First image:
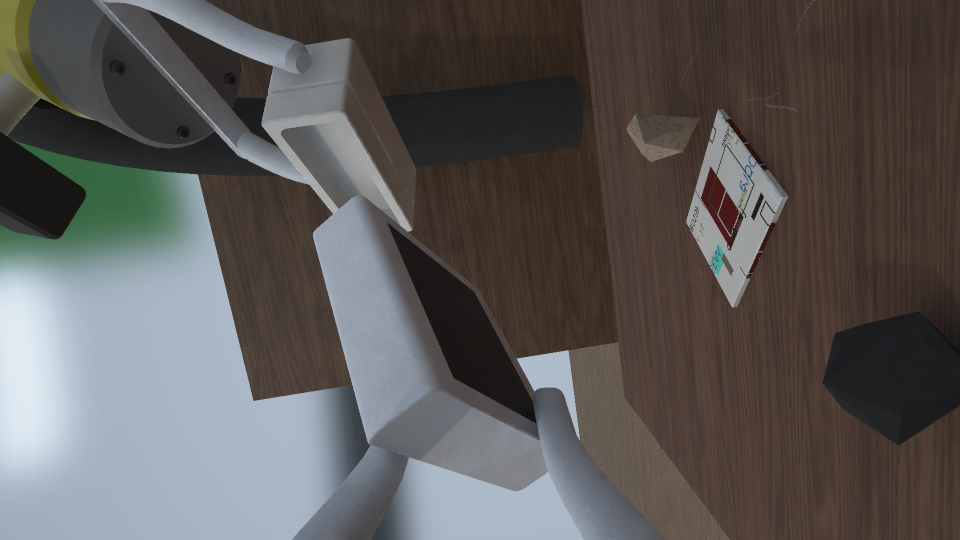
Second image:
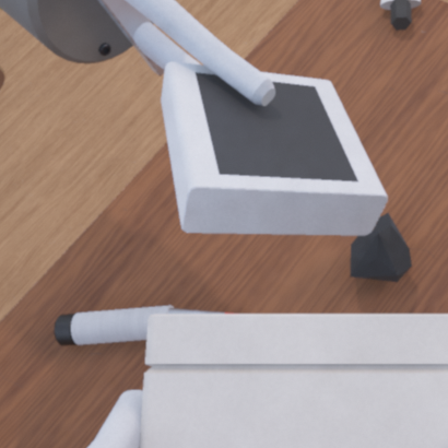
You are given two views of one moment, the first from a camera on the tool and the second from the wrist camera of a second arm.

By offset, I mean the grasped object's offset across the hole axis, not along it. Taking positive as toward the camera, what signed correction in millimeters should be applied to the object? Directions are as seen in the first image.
-12.6 mm
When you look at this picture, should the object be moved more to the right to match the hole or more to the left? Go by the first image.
left
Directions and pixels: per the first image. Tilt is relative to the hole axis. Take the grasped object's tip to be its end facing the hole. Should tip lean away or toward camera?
toward
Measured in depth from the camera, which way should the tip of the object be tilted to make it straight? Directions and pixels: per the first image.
Toward the camera
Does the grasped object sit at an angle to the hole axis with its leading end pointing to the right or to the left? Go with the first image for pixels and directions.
Left
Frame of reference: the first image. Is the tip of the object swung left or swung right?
It's swung left.
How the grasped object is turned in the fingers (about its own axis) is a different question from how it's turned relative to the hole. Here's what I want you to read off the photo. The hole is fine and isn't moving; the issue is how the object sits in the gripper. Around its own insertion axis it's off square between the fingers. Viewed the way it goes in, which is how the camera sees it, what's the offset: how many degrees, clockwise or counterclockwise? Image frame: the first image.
34 degrees counterclockwise
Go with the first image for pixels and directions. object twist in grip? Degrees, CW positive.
-34°
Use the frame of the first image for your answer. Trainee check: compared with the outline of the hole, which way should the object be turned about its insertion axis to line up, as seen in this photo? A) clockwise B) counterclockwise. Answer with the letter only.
A
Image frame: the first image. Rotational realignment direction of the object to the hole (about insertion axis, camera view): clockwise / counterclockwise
clockwise
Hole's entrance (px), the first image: [348, 185]
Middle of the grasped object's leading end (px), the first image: [406, 267]
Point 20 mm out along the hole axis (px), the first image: [342, 242]
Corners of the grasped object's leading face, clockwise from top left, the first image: [308, 235], [358, 191], [482, 292], [442, 323]
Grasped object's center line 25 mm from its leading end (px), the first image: [435, 334]
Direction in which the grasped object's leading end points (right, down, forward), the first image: [-0.37, -0.65, 0.67]
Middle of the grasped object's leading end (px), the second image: [288, 213]
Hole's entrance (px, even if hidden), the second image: [305, 323]
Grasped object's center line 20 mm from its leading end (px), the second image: [272, 165]
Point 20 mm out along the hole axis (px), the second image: [305, 234]
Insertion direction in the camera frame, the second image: [0.00, 0.96, -0.27]
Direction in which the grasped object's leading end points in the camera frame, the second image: [0.25, 0.74, -0.63]
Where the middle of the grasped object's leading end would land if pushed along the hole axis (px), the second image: [287, 336]
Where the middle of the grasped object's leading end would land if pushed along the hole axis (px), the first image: [411, 168]
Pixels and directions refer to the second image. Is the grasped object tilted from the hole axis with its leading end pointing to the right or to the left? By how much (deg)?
Right, 14 degrees
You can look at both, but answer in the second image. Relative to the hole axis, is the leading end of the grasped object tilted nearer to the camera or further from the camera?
Nearer
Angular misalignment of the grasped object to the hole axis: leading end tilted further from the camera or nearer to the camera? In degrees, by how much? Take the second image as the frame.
Nearer, 25 degrees
